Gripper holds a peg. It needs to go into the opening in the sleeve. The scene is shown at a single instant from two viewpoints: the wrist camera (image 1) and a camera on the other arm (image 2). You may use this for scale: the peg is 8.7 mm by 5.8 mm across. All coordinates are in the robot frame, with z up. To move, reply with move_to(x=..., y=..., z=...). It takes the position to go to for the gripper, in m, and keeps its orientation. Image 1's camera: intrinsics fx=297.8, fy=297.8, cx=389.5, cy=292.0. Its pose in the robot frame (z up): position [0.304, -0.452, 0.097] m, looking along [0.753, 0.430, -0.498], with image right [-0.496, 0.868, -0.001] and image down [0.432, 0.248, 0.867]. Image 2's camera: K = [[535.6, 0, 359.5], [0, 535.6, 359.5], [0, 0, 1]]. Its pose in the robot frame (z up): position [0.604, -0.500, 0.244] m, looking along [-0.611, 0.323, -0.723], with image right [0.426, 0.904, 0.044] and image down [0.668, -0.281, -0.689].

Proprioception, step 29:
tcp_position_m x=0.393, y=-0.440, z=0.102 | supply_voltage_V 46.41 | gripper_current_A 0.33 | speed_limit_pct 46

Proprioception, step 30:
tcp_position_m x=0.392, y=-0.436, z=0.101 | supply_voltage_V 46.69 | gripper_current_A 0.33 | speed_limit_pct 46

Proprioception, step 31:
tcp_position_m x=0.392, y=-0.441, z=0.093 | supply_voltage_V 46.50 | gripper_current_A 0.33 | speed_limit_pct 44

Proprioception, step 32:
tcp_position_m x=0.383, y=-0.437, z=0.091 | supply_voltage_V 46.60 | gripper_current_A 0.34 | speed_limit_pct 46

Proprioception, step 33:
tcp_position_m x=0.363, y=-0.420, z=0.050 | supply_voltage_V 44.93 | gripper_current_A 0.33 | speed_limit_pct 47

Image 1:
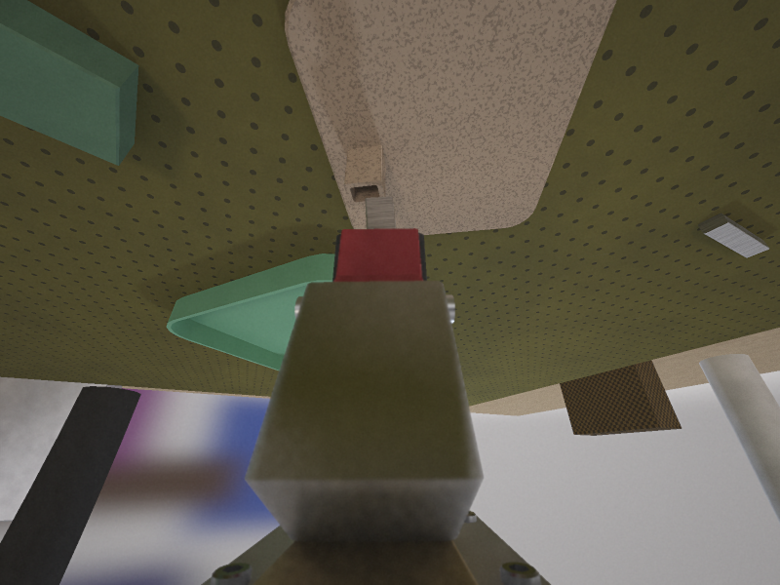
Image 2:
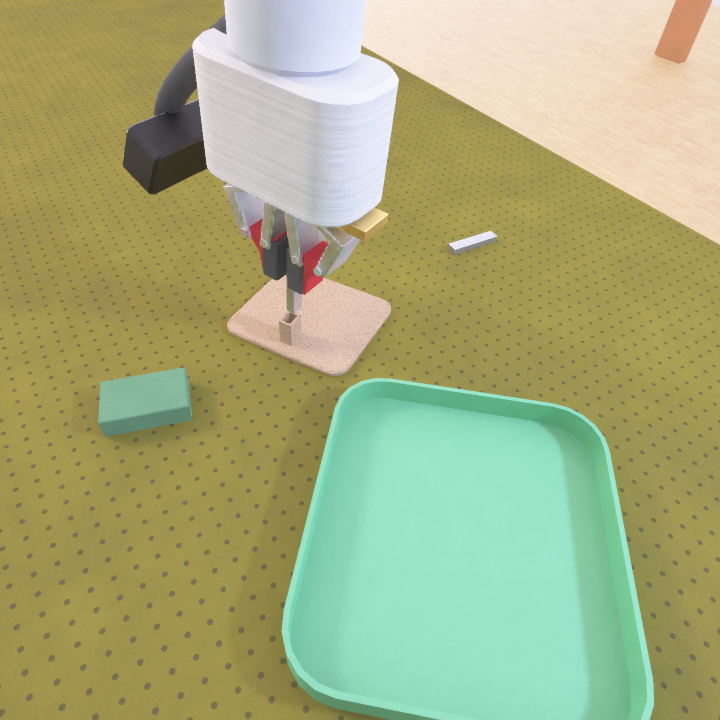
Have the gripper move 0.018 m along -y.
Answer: move_to(x=0.363, y=-0.438, z=0.050)
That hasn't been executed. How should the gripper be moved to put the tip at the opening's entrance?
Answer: move_to(x=0.365, y=-0.424, z=0.045)
